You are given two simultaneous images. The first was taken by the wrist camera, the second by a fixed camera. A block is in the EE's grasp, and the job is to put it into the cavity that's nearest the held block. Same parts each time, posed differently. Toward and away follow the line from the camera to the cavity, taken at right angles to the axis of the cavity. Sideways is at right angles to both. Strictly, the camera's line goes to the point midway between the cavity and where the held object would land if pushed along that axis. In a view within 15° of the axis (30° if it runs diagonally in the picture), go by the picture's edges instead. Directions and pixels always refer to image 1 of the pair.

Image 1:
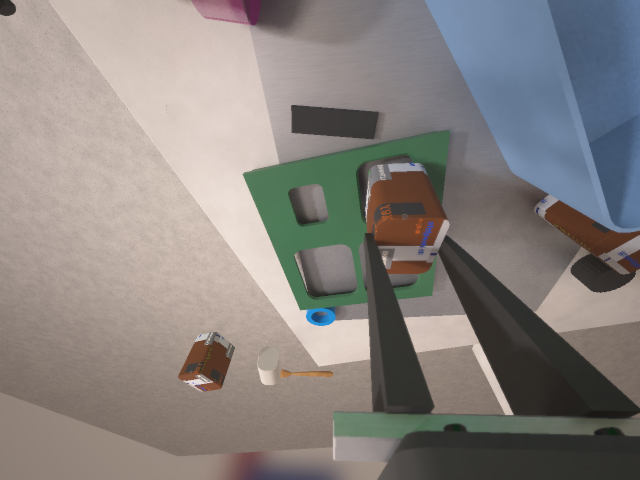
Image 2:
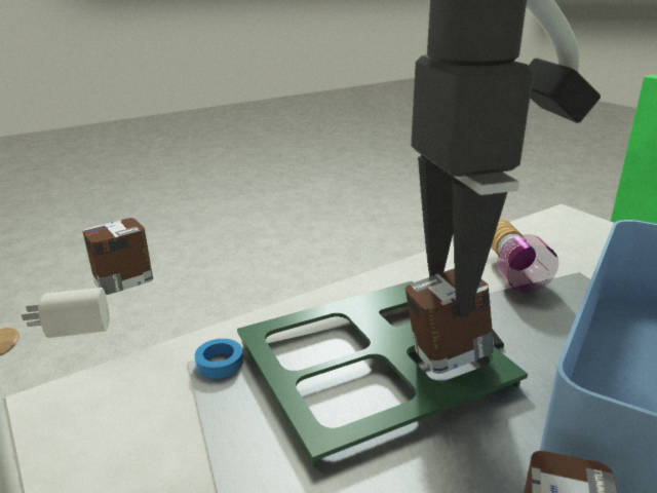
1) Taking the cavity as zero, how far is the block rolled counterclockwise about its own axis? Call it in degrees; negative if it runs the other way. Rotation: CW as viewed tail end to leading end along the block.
-8
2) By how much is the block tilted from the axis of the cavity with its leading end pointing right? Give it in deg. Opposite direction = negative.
7
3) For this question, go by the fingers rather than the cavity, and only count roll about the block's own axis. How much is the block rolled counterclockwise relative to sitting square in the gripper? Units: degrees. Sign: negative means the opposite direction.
3
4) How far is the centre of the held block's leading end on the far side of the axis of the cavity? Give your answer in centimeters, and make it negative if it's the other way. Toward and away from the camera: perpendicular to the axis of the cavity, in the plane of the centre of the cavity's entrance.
-0.06
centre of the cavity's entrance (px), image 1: (386, 192)
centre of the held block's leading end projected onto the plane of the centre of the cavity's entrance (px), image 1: (390, 190)
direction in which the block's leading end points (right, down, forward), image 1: [0.06, -0.74, 0.67]

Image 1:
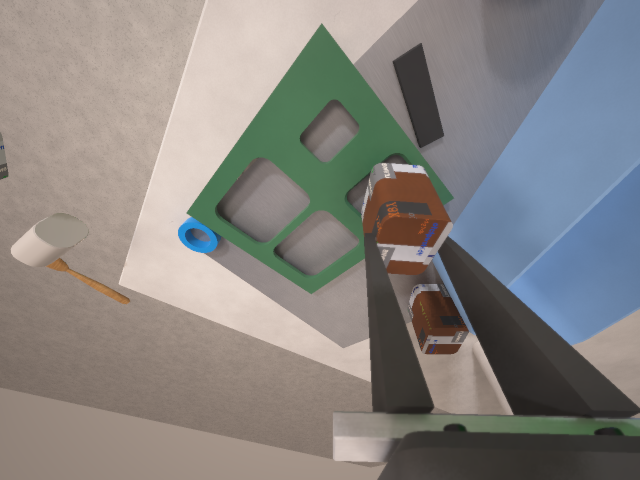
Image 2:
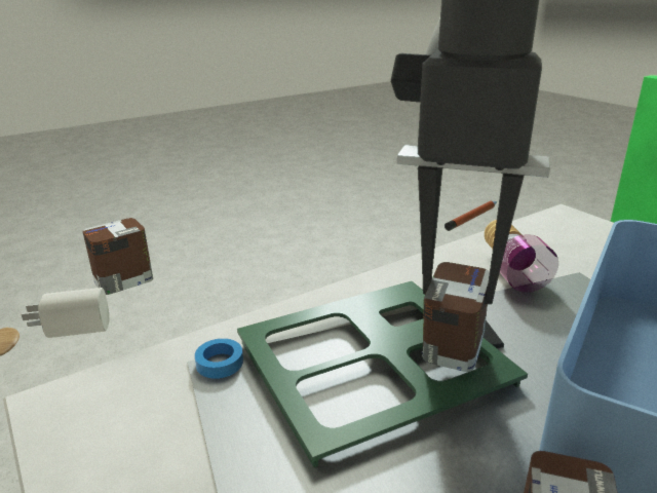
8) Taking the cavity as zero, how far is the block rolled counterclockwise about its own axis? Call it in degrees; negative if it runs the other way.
40
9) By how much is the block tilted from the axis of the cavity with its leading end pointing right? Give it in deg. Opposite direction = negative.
6
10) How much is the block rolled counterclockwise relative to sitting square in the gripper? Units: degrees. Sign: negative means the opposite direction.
-5
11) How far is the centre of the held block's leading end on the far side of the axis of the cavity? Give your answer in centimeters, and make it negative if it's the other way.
-0.18
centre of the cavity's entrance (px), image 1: (384, 193)
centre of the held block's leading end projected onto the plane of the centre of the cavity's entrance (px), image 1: (388, 189)
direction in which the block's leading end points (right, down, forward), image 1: [0.04, -0.73, 0.68]

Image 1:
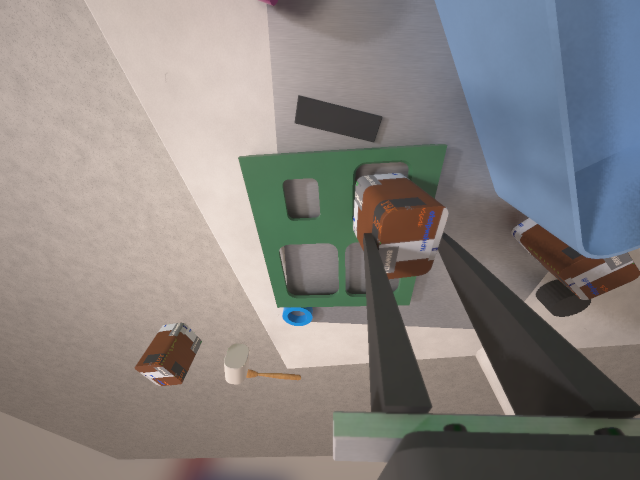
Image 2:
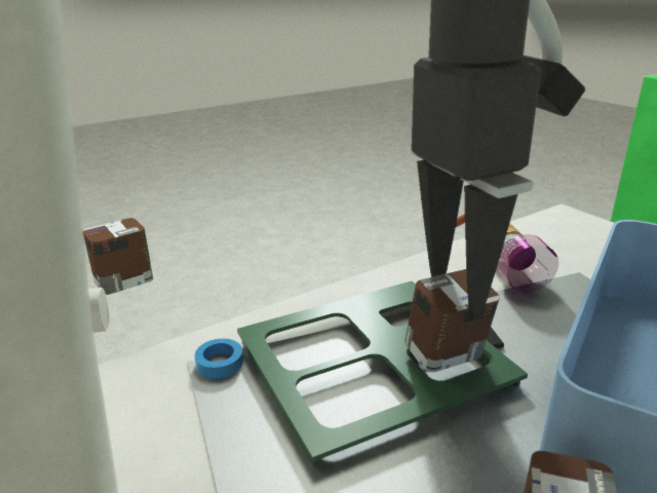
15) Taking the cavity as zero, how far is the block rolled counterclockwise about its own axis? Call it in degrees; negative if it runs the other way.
-2
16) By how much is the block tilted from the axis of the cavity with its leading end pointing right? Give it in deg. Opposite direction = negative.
-9
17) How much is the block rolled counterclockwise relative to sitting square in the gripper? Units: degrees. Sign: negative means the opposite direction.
0
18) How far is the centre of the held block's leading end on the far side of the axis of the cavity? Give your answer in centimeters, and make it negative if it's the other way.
0.27
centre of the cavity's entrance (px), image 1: (380, 197)
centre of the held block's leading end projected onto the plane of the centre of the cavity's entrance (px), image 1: (376, 202)
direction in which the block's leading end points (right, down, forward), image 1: [-0.13, -0.56, 0.82]

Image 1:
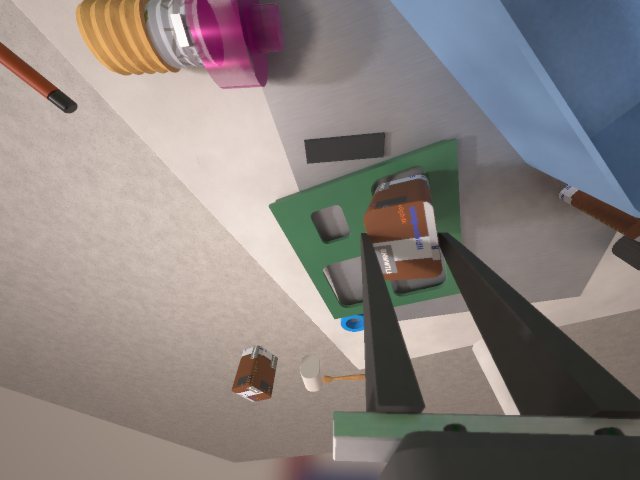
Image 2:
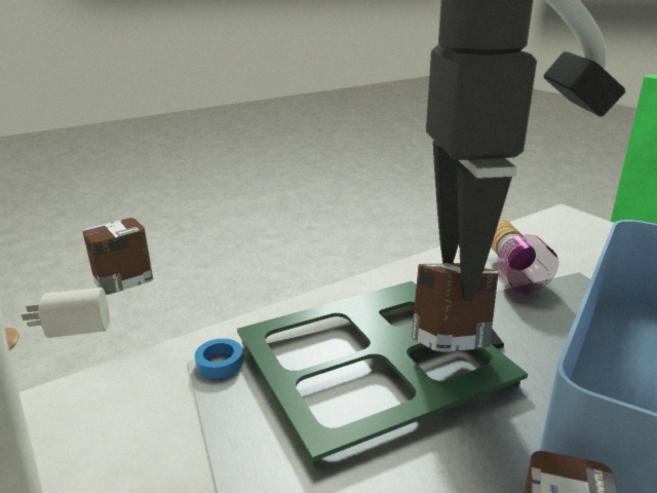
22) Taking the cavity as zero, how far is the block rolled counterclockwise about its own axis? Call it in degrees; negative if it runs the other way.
0
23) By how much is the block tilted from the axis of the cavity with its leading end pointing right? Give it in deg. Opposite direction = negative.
11
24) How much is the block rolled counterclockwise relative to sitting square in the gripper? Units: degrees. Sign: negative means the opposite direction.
18
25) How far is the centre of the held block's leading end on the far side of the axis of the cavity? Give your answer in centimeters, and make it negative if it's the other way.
-0.07
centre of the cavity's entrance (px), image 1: (403, 203)
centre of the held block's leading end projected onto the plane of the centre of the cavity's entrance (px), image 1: (402, 203)
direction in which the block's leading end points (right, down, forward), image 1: [0.33, -0.48, 0.81]

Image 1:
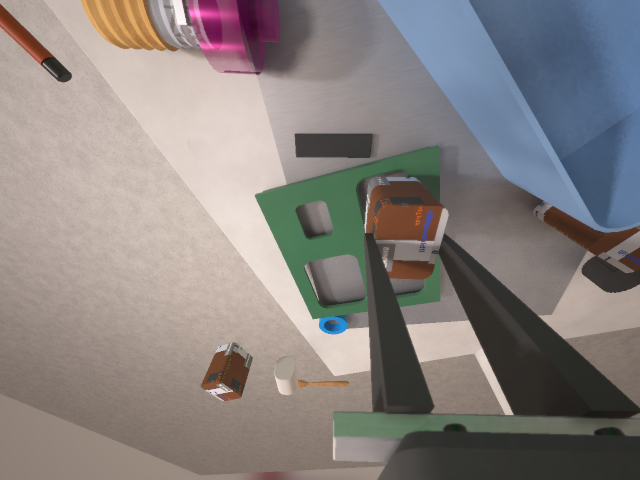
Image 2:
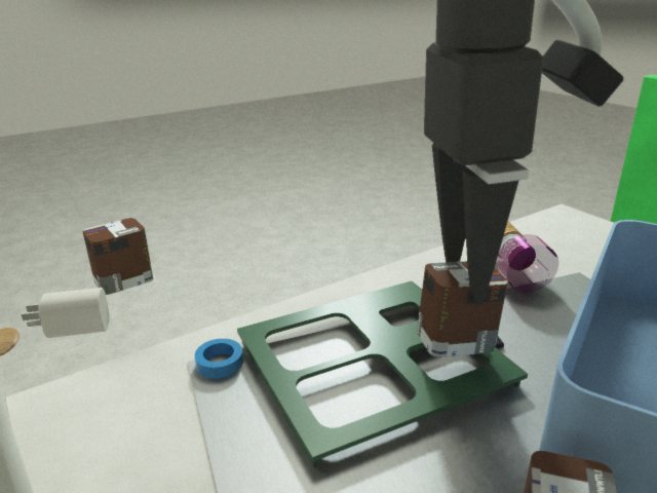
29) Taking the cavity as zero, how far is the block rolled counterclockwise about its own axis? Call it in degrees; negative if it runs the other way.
-15
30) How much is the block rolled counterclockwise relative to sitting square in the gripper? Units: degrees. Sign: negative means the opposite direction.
0
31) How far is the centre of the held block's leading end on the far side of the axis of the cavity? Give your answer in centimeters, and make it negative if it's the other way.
-0.27
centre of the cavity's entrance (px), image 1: (386, 205)
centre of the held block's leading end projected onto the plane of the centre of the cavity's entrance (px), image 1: (387, 201)
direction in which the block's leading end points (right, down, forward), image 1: [0.08, -0.51, 0.86]

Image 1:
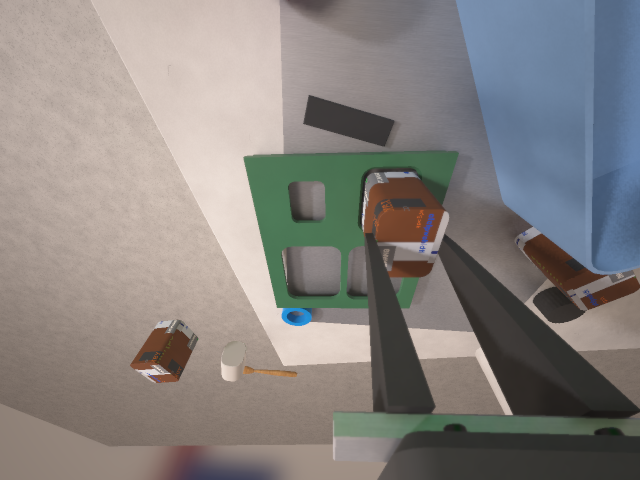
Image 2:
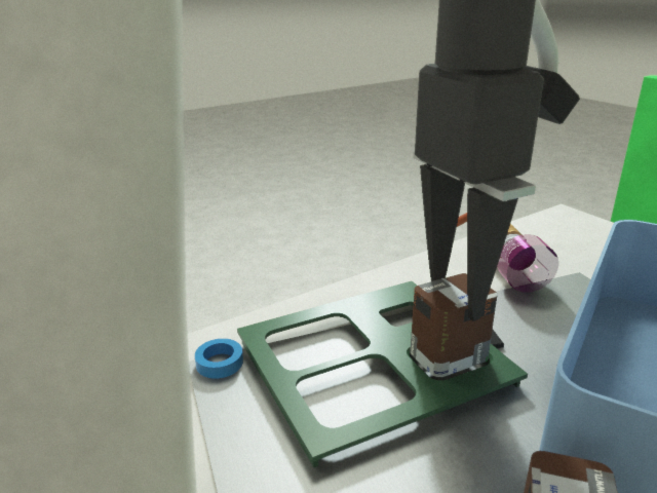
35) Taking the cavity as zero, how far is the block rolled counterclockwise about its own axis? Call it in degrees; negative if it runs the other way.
0
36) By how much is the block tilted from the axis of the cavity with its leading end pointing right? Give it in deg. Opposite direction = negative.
0
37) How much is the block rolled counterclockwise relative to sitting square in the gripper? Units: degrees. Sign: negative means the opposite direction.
0
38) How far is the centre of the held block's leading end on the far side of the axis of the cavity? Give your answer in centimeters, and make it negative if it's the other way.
0.07
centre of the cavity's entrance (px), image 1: (387, 202)
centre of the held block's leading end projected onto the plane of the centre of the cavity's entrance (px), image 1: (387, 203)
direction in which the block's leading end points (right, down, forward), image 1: [0.03, -0.59, 0.81]
